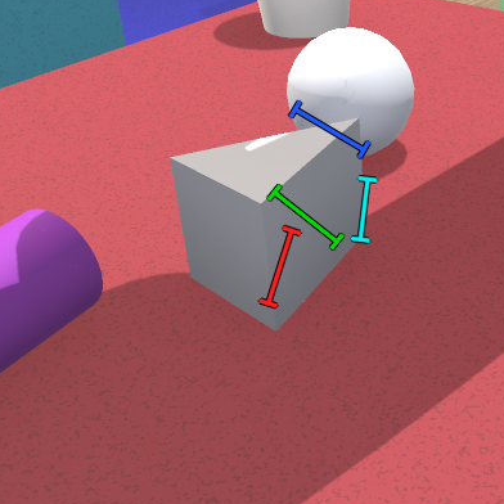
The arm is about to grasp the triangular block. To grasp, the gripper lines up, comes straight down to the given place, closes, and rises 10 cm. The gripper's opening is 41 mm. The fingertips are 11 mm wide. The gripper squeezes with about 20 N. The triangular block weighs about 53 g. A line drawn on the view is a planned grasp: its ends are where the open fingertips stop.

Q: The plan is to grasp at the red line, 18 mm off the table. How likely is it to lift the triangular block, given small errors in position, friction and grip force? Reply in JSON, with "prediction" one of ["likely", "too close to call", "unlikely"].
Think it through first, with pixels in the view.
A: Open fingertips: (268, 303) and (291, 230)
Way in: a finger hits the triangular block at (298, 157).
Answer: {"prediction": "unlikely"}
